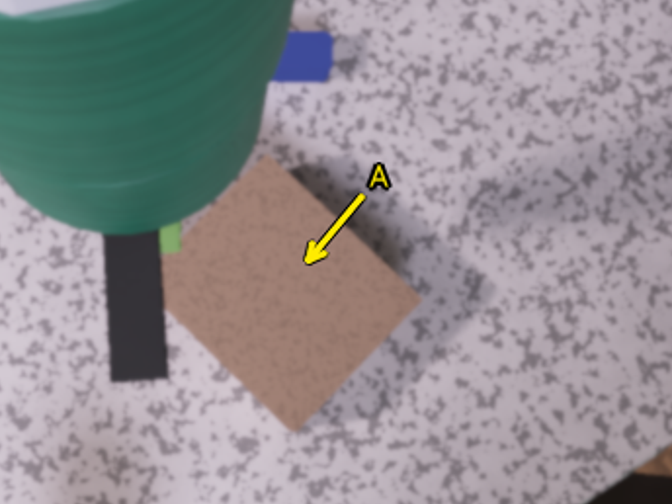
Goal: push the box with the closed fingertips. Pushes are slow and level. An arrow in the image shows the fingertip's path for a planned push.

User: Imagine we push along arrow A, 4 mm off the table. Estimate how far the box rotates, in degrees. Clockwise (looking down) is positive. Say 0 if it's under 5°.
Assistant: 0

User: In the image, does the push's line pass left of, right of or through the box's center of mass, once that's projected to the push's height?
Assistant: Through it

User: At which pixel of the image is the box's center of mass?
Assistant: (278, 294)

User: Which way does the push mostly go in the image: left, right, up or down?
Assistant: down

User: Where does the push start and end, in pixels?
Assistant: From (361, 196) to (308, 260)
